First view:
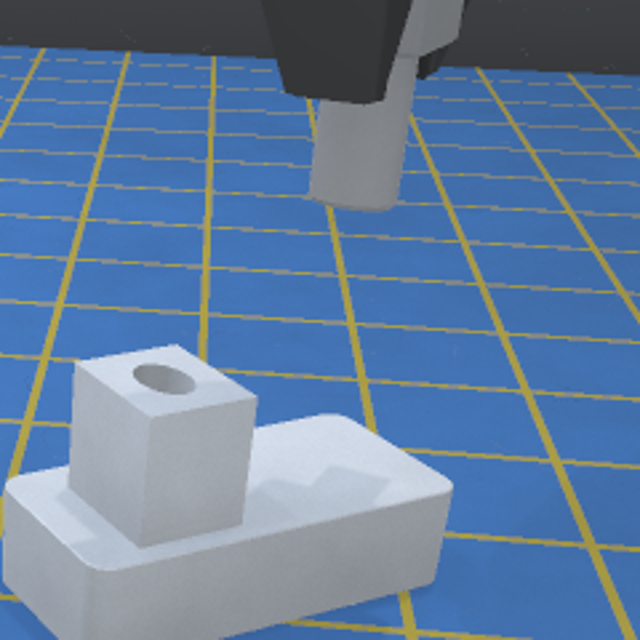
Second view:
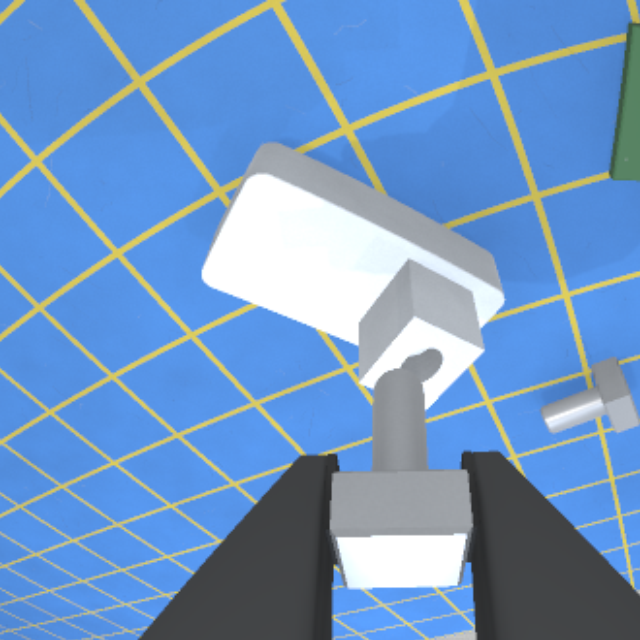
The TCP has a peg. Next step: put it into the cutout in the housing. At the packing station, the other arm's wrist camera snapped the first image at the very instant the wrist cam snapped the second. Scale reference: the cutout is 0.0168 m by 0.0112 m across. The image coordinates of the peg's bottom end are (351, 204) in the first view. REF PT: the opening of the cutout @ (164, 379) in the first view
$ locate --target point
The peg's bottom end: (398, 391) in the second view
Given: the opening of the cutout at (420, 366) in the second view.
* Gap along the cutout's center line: 38.9 mm
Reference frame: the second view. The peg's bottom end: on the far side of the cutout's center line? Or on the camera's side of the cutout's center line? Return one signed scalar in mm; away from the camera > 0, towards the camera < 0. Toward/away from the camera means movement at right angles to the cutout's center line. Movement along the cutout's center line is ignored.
-31.3
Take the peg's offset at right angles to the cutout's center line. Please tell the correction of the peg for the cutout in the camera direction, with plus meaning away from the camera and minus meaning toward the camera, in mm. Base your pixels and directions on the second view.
+31.3 mm
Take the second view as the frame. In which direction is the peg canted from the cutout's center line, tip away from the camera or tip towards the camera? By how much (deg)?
1 deg towards
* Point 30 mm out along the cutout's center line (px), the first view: (176, 233)
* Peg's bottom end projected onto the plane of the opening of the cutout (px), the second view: (392, 284)
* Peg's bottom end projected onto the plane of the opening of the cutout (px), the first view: (322, 399)
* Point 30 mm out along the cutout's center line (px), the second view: (428, 445)
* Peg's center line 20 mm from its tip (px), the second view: (400, 468)
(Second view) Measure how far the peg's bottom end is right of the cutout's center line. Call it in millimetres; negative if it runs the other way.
-6.0
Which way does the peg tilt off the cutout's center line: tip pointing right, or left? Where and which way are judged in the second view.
Right
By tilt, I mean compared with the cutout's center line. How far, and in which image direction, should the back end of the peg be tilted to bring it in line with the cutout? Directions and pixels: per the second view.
2° to the right
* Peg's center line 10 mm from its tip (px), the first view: (359, 148)
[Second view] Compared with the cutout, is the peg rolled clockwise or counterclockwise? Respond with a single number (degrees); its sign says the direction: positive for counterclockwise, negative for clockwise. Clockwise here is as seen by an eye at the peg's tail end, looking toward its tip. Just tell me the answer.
+33
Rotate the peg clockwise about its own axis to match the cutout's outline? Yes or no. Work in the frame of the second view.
Yes
